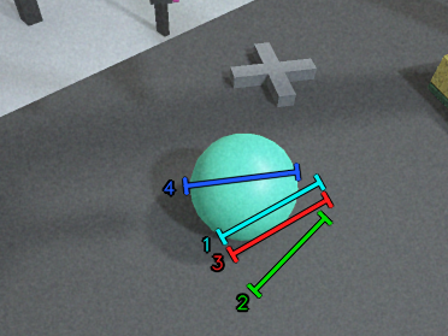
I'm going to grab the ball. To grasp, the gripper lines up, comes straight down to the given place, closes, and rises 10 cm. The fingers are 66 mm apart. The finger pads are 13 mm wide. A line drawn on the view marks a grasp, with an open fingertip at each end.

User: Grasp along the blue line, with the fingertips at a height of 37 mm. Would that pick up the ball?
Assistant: Yes
